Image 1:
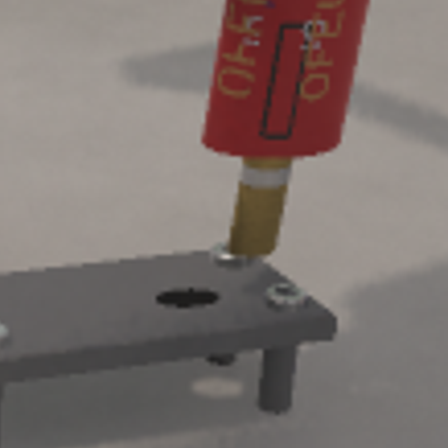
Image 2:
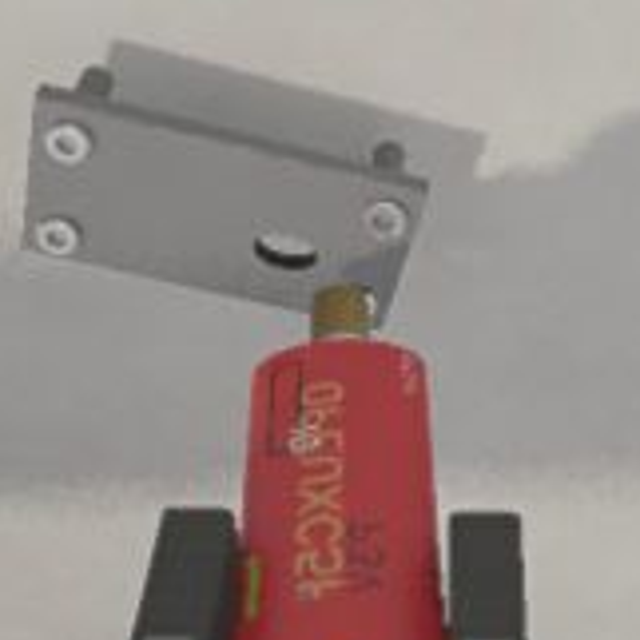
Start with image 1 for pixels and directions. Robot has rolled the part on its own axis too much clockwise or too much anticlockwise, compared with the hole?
anticlockwise

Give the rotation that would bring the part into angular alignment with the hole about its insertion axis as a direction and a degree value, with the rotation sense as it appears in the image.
clockwise 19 deg

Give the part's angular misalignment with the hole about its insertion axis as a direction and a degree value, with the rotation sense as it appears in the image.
anticlockwise 19 deg

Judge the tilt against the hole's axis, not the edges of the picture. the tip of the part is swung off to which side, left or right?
left

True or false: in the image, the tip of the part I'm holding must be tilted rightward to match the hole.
True

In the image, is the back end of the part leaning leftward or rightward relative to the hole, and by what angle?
Rightward, 4°

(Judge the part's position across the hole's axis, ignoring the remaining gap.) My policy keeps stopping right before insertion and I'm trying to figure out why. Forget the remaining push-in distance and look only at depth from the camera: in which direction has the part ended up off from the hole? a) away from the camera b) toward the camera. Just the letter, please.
a

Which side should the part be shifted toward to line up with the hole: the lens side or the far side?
the lens side

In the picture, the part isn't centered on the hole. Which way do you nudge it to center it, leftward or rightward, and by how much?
Leftward, 9 mm

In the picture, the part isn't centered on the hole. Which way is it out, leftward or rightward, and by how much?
Rightward, 9 mm
